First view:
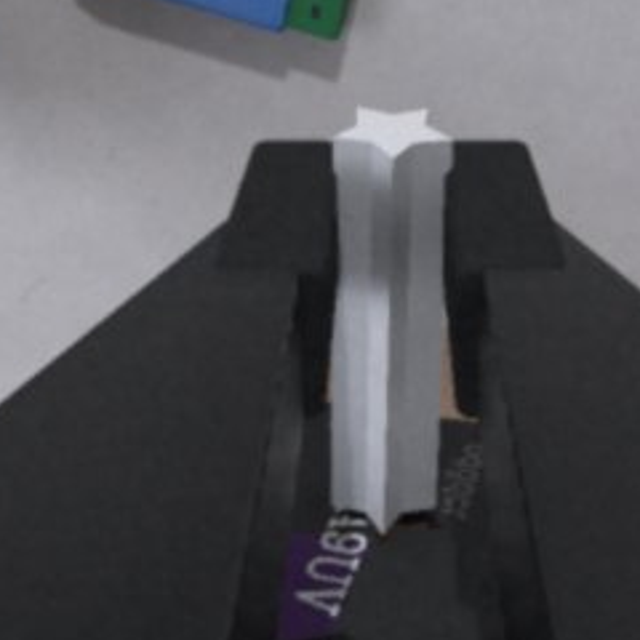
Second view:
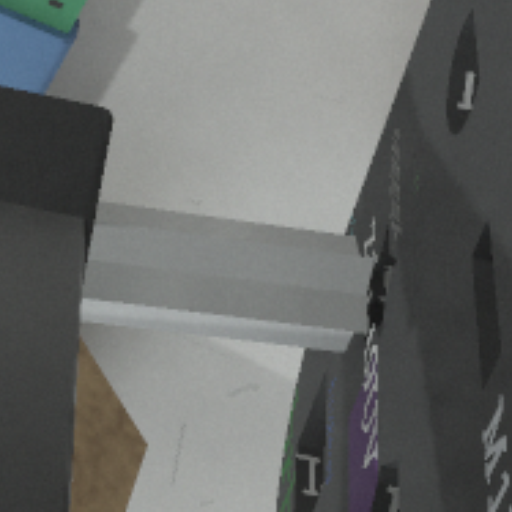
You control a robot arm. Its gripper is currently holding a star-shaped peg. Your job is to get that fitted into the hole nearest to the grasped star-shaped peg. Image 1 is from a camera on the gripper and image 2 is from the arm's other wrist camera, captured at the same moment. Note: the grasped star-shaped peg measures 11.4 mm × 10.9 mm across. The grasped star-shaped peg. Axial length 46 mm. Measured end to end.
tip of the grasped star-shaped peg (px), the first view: (383, 494)
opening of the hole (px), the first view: (393, 510)
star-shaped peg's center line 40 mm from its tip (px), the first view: (391, 179)
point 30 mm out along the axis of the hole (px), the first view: (395, 262)
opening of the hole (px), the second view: (379, 286)
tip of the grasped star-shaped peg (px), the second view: (355, 294)
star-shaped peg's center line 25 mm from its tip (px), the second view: (117, 263)
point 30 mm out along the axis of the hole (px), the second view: (94, 224)
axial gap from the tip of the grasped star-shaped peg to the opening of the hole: 2.3 mm
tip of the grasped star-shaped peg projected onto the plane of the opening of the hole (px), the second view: (377, 298)
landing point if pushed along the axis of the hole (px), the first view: (383, 512)
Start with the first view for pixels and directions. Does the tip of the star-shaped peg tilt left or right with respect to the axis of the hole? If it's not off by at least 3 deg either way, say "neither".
neither
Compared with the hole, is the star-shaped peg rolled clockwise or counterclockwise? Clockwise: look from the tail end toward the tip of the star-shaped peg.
counterclockwise
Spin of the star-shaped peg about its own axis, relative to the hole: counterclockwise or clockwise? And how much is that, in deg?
counterclockwise, 14 deg
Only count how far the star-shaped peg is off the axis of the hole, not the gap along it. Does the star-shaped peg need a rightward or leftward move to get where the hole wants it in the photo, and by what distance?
Rightward, 1.2 mm
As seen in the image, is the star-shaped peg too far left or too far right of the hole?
Too far left
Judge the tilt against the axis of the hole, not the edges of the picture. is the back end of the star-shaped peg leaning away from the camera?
no
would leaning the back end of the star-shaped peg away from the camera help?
yes
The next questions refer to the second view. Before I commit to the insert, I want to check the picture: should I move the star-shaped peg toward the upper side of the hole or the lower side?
Move it toward the upper side in the picture.
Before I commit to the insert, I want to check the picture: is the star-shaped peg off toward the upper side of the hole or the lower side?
It's off toward the lower side in the picture.
